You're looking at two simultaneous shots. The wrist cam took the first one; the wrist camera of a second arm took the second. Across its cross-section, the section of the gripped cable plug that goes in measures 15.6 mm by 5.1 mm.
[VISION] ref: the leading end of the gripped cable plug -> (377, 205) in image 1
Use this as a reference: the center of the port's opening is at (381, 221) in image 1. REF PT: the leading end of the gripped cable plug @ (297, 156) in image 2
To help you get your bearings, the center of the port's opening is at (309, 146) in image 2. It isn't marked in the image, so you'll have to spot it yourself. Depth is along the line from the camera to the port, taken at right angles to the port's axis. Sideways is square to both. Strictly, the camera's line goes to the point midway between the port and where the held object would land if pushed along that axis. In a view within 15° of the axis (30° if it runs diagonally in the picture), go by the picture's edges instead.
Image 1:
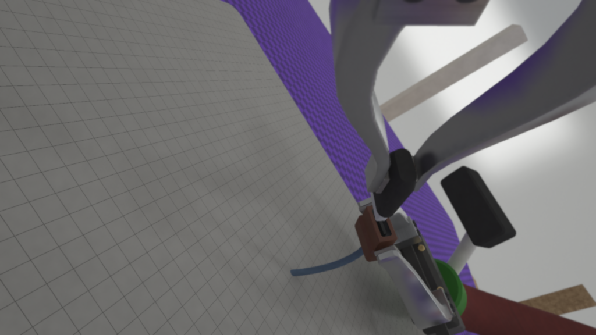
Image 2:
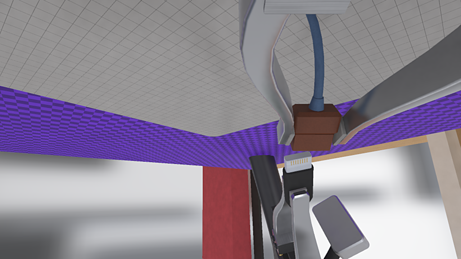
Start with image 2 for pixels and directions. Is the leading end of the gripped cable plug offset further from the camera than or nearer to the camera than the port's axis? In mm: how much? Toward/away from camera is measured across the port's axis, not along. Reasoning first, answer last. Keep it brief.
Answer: Image 2: tip at (297, 156), port at (309, 146)
Image 1: tip at (377, 205), port at (381, 221)
Let g be the gap along the axis, d the offset away from image 2's camera, and s the offset to the right in image 2
s ≈ -5.2 mm
In image 2 it looks 7.1 mm out along the axis: 0.83 g - 0.55 d - 0.01 s = 7.1
In image 1 it looks -5.4 mm across the axis (right is positive): -0.44 d + 0.9 s = -5.4
Solving: g = 9.6 mm, d = 1.6 mm
Final answer: Further, 1.6 mm

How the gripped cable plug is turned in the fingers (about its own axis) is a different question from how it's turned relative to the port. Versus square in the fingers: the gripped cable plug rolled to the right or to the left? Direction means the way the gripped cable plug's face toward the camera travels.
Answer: Left

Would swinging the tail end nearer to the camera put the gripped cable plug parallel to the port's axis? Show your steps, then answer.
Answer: Tip at (297, 156)
20 mm back along its center line: (298, 179)
If it were straight, that would be at (293, 181)
The difference has a component of 2.8 px further from the camera
At about 1.05 px/mm, that's 2.8 / 1.05 = 2.7 mm
Its tail end leans asin(2.7 / 20) = 8° that way, so its tip points nearer to the camera
Final answer: Yes

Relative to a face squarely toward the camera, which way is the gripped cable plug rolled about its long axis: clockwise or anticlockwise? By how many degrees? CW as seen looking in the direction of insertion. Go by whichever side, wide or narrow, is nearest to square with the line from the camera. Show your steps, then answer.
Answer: Across its tip, its midline runs from (284, 158) to (310, 153)
Square to the camera, that would run from (284, 156) to (311, 156)
So it's rolled about 17° clockwise
Final answer: Clockwise, 17°

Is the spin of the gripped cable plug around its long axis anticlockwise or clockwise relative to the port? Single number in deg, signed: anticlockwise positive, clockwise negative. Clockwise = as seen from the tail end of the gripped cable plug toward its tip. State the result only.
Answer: -6

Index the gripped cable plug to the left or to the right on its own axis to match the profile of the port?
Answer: Left

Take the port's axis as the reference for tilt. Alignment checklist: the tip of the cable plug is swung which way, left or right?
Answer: left

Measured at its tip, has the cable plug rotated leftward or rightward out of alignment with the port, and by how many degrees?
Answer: Leftward, 7°

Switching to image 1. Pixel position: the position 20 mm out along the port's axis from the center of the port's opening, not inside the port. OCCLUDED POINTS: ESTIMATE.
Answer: (393, 201)

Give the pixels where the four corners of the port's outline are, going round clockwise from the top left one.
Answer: (371, 209), (381, 207), (392, 235), (381, 237)

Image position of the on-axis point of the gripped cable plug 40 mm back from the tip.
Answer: (402, 169)

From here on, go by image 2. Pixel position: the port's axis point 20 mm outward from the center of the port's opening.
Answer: (303, 173)

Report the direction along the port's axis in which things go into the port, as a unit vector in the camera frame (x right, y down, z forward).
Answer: [-0.01, -0.85, -0.52]

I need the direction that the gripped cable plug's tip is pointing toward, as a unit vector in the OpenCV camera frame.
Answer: [-0.17, -0.79, -0.58]

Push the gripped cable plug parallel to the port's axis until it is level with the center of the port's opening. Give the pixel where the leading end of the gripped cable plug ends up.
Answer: (299, 142)

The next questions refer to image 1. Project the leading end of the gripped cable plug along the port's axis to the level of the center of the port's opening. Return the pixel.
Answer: (372, 215)
